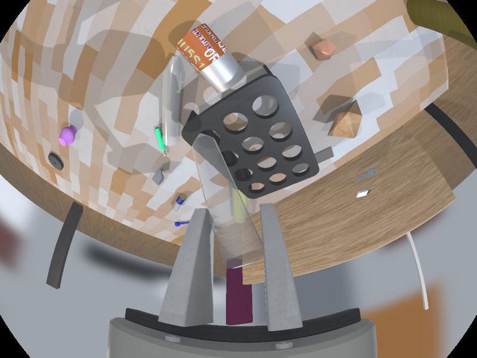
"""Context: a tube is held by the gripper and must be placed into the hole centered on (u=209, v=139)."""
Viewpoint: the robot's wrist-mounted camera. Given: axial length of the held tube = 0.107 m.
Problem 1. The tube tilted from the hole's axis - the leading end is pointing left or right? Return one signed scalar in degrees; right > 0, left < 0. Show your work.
Leading end at (201, 135)
50 mm back along its center line: (213, 174)
If it were straight, that would be at (189, 180)
The difference has a component of 22.2 px right
At about 1.56 px/mm, that's 22.2 / 1.56 = 14.2 mm
Its tail end leans asin(14.2 / 50) = 16° that way, so its leading end points left
So: -16

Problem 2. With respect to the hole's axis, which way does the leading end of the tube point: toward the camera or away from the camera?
Away

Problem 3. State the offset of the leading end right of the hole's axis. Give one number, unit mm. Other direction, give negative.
-8.1

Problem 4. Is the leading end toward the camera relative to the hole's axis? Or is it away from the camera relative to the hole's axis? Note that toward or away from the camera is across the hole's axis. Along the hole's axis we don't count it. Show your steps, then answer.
Leading end at (201, 135), hole at (209, 139)
Gap along the axis ≈ 11.3 mm
Pushed straight in, it lands at (203, 128)
Its miss has a component of 9.3 px toward the camera
Scale that way ≈ 0.88 px/mm
Offset = 9.3 / 0.88 = 10.6 mm
So: Toward

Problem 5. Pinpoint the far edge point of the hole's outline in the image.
(206, 148)

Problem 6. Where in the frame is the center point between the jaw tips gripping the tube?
(235, 213)

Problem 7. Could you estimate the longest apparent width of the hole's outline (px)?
24

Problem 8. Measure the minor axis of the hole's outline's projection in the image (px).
19

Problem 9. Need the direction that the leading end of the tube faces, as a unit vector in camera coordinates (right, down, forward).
[-0.33, -0.67, 0.66]

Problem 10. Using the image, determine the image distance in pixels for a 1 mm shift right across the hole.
1.0

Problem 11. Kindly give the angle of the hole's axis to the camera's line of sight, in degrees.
37

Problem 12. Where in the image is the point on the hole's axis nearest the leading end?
(207, 147)
